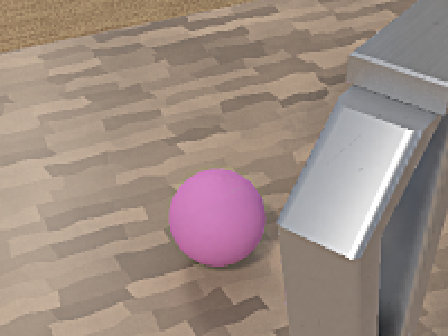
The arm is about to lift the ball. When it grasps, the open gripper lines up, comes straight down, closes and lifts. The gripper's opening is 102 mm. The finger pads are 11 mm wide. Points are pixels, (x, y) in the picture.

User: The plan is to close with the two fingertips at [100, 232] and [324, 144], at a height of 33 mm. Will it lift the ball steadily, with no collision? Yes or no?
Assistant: No
